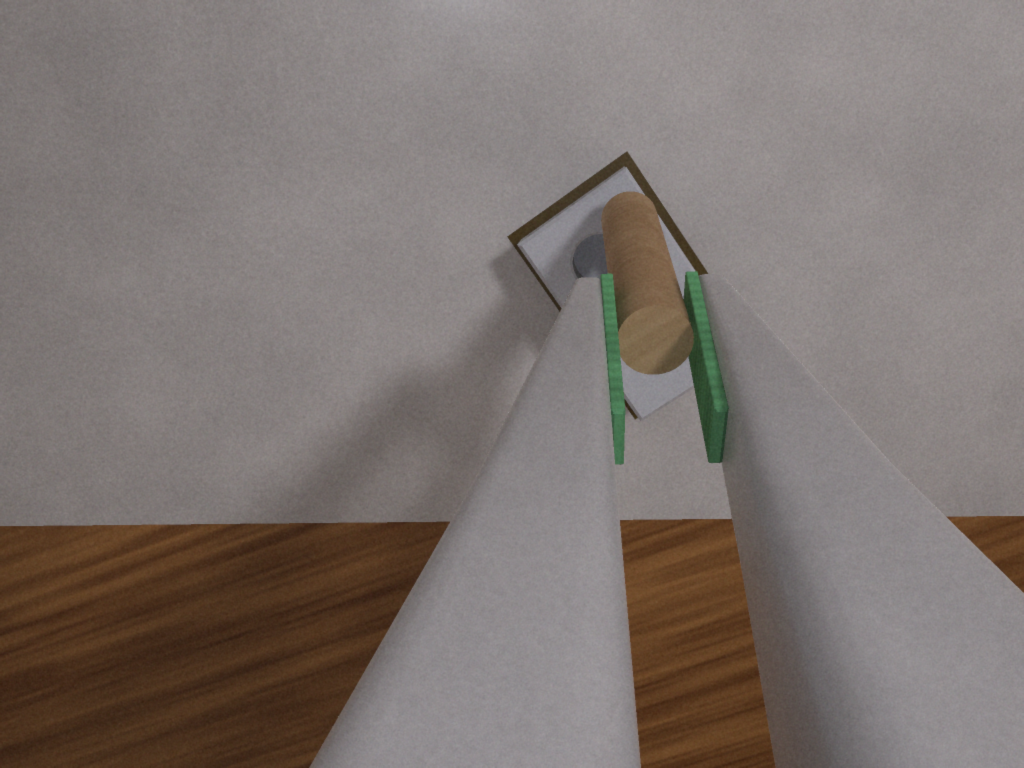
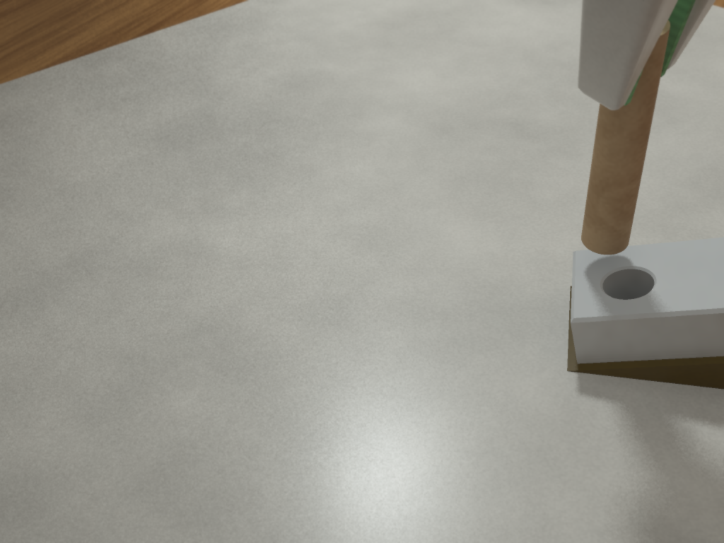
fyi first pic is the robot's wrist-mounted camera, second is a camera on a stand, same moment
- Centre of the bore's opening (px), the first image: (600, 262)
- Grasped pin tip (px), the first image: (629, 218)
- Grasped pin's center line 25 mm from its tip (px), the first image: (638, 264)
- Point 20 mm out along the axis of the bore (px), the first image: (601, 274)
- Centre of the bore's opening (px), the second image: (628, 282)
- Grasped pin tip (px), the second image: (604, 239)
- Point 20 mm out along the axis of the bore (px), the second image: (619, 209)
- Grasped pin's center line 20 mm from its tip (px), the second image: (616, 171)
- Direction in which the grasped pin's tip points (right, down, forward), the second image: [0.07, 0.71, 0.70]
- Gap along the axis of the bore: 5.8 mm
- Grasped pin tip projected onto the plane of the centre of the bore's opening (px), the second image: (607, 258)
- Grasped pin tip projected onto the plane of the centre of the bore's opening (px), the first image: (627, 216)
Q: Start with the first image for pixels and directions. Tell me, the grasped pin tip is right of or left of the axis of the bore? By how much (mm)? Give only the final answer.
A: 5.3 mm right
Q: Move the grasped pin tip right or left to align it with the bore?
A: Left
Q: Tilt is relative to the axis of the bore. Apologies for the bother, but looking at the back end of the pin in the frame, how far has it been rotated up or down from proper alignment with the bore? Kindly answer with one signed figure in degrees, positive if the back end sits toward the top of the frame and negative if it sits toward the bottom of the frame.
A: -14°
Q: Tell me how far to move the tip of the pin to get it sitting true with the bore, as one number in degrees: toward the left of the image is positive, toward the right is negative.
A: -2°
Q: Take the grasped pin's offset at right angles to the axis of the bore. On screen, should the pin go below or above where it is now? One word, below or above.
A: below
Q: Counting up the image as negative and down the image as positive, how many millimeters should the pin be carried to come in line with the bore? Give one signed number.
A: +9.2 mm
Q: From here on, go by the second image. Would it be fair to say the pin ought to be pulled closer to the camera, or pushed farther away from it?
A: pulled
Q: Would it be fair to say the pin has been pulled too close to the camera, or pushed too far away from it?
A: pushed
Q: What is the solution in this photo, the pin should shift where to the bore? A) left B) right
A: B
